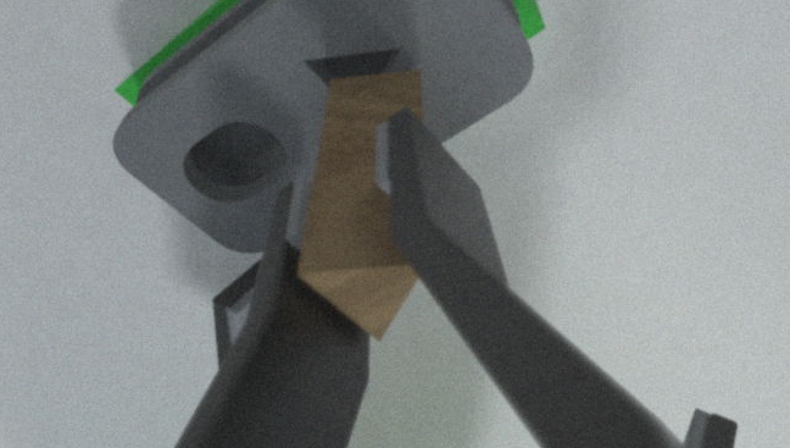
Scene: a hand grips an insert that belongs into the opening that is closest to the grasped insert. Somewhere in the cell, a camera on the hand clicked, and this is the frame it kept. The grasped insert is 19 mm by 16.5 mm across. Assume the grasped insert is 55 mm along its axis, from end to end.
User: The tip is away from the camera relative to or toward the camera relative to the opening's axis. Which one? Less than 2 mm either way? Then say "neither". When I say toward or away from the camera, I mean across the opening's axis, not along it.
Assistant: Away

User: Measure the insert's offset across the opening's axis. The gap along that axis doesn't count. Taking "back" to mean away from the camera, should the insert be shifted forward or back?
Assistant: forward

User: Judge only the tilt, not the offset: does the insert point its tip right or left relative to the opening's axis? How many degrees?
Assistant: Right, 1 degree

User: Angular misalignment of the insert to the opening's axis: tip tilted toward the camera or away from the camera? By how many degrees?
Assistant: Toward, 1 degree

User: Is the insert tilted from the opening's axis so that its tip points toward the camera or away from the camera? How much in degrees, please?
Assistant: Toward, 1 degree

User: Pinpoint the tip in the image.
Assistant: (379, 96)

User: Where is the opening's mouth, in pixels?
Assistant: (356, 79)

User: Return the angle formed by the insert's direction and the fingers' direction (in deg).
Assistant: 2 degrees

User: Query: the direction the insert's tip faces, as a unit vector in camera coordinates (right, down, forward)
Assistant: [0.00, -0.60, 0.80]

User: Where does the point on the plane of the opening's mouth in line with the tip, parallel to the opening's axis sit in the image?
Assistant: (379, 93)

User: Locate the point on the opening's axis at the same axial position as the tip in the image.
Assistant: (355, 82)

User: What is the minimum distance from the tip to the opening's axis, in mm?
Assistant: 6.0 mm
